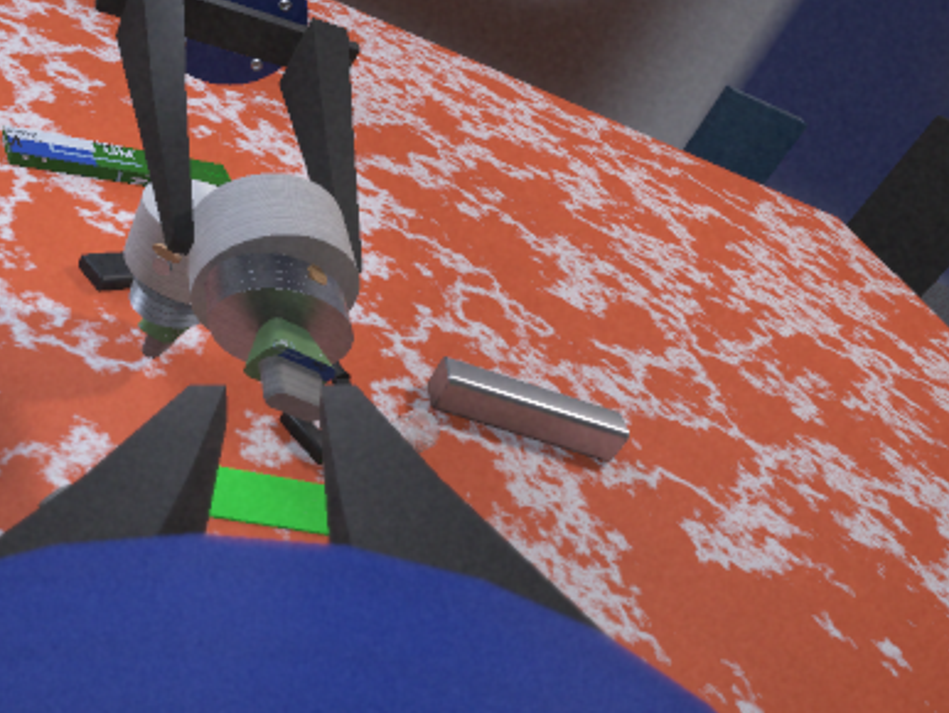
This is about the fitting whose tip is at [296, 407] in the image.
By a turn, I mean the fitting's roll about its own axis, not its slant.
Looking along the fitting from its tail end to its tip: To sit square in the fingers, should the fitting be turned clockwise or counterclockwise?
Clockwise

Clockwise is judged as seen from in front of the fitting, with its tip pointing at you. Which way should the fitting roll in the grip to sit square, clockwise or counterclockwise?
Counterclockwise

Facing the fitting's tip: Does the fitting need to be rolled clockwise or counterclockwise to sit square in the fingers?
Counterclockwise

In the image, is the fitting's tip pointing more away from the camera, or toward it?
Toward
